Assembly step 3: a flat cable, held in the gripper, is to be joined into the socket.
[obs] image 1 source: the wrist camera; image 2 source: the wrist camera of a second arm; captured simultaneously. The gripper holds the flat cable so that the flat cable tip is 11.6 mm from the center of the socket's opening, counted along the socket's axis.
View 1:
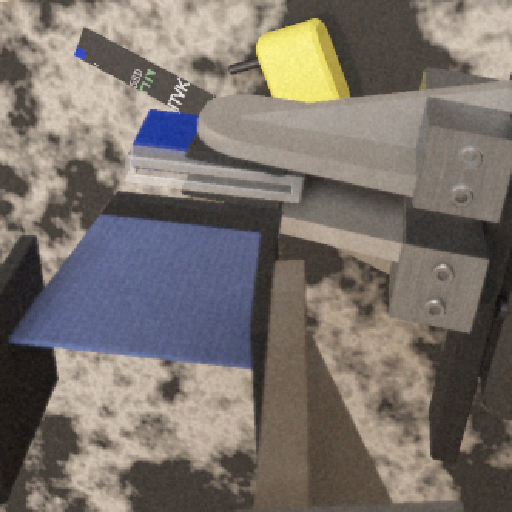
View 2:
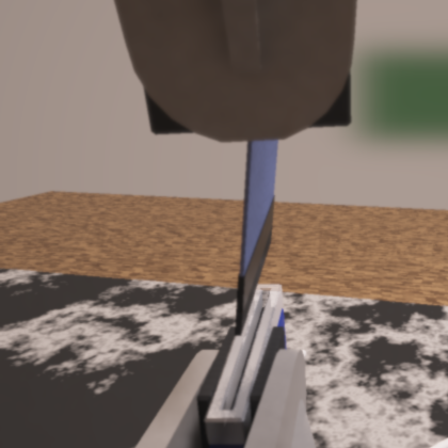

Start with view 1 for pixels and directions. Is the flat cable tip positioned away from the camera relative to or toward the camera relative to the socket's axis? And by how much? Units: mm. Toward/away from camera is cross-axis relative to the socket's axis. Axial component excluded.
Toward, 2 mm

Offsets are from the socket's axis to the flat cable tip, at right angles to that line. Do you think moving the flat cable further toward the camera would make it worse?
Yes

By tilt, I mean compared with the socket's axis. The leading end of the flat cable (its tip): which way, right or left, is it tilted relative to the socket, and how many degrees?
Right, 4°

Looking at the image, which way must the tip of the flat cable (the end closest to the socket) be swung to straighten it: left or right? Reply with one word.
left

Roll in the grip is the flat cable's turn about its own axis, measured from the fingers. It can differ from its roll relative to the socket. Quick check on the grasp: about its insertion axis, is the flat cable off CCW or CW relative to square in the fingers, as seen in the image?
CW

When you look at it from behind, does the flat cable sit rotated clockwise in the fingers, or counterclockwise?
clockwise

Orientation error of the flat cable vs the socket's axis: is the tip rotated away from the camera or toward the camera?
Away

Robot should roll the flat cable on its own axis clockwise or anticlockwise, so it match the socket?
clockwise

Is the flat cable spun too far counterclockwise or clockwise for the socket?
Counterclockwise

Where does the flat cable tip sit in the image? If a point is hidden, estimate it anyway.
(200, 202)

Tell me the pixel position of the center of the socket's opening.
(214, 180)

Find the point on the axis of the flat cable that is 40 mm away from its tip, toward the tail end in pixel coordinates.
(143, 326)

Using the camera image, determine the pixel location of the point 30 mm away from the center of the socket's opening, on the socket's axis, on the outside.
(191, 275)

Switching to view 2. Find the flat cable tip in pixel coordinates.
(255, 281)

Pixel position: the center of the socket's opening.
(249, 339)

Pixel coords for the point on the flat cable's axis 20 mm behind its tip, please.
(263, 173)

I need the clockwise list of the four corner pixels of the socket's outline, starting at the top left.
(261, 289), (269, 289), (232, 408), (221, 408)

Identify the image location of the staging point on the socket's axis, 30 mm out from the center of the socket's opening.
(231, 187)

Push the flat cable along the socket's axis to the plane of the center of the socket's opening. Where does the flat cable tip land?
(261, 334)

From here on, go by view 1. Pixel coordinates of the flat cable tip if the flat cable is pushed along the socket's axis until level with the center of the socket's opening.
(208, 171)
